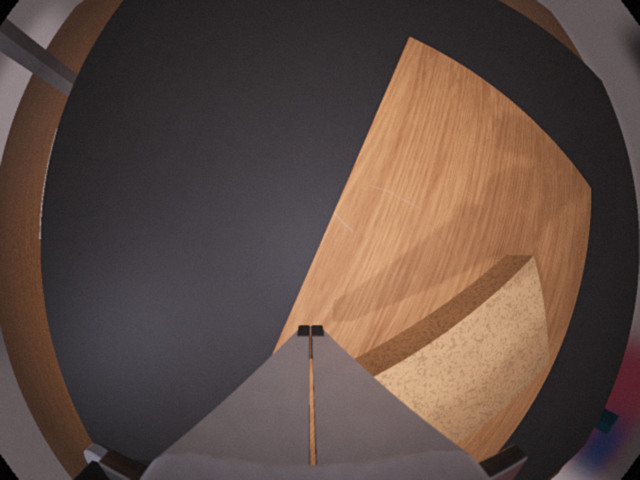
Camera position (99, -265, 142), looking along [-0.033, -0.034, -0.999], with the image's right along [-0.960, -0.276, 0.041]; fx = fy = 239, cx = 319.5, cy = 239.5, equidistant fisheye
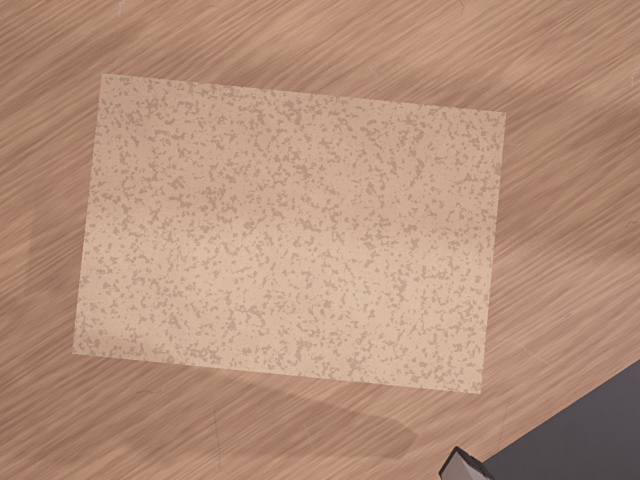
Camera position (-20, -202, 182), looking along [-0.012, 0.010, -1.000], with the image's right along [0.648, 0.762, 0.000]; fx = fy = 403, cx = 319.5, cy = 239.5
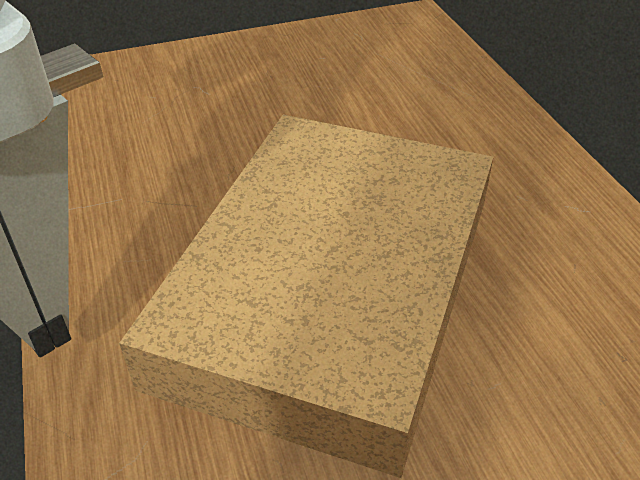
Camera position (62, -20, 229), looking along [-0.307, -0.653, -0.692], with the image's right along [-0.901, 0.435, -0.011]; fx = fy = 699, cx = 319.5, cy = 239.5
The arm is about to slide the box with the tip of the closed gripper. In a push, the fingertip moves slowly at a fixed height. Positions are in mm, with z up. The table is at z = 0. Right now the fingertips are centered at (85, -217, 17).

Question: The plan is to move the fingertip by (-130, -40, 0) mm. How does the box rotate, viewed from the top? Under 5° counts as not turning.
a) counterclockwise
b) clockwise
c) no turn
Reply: b

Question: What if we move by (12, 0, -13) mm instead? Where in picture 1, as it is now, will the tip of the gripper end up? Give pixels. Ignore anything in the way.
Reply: (292, 323)
